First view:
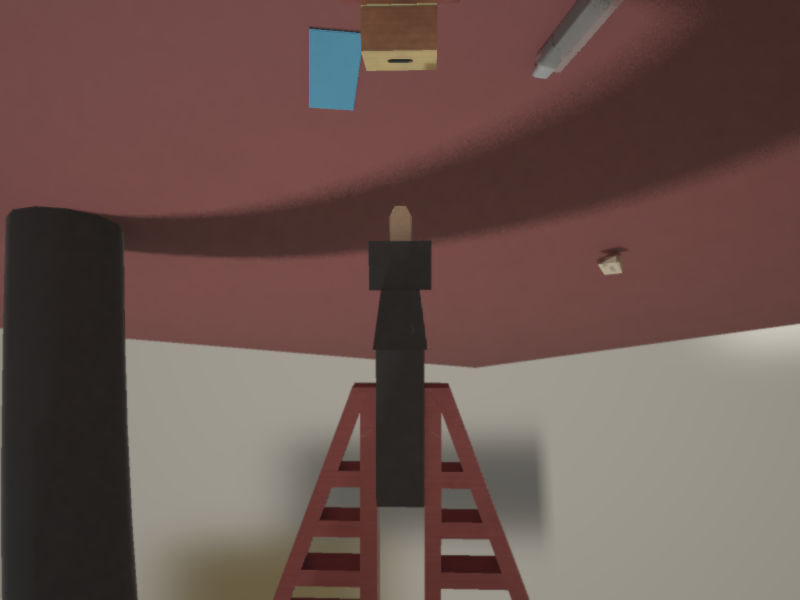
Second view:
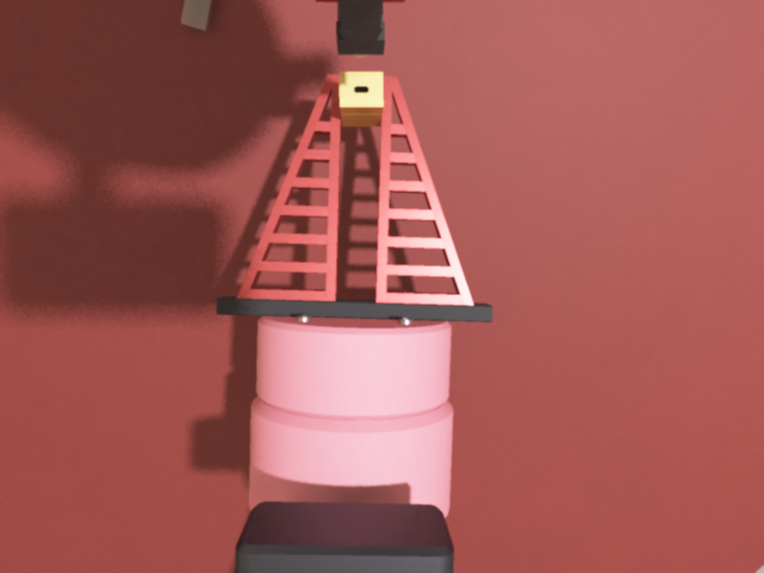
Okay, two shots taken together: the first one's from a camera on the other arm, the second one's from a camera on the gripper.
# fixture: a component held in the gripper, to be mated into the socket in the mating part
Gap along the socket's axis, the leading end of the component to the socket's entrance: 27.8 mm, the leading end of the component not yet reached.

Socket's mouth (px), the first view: [400, 60]
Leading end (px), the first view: [400, 206]
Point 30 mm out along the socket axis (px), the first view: [400, 217]
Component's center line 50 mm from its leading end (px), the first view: [401, 459]
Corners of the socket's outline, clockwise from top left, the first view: [388, 59], [411, 59], [412, 62], [388, 62]
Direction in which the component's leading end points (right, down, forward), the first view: [0.00, -1.00, -0.05]
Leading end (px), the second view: [360, 56]
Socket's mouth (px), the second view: [361, 89]
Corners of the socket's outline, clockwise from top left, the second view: [354, 86], [368, 86], [368, 92], [354, 92]
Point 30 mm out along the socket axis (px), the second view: [360, 53]
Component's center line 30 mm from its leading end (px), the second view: [360, 4]
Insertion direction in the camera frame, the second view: [-0.03, 0.00, 1.00]
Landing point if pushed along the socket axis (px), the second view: [361, 89]
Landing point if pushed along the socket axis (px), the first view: [400, 60]
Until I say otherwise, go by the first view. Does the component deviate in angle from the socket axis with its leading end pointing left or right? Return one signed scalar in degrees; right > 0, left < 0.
0
